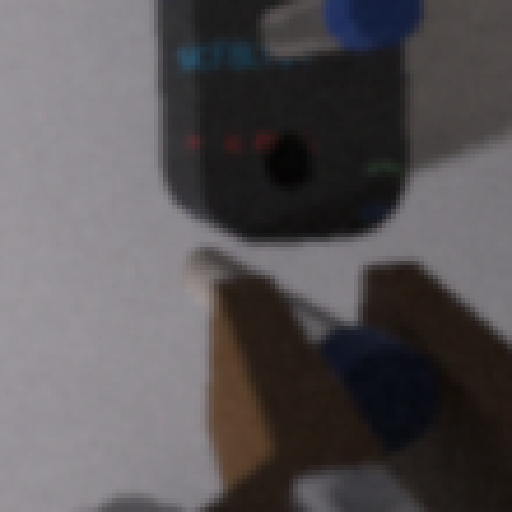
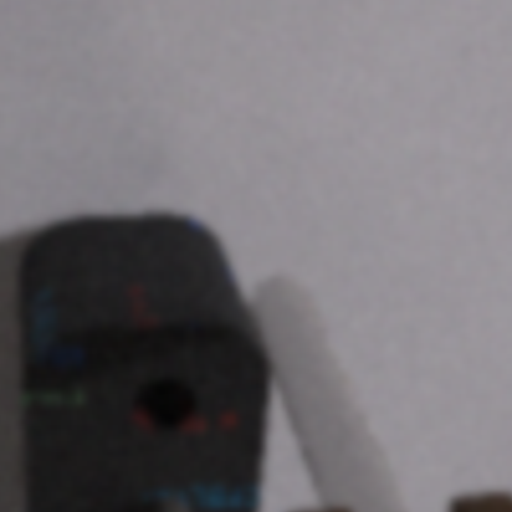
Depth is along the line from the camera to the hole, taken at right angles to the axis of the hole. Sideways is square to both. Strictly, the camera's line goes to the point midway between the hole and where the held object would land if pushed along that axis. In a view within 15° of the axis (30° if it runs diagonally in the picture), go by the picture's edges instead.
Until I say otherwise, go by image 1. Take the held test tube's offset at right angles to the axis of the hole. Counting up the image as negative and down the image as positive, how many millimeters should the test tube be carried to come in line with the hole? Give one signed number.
-20.8 mm
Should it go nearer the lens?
No
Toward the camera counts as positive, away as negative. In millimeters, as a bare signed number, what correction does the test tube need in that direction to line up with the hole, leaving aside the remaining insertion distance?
-6.6
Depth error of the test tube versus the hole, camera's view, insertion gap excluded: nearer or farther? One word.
nearer
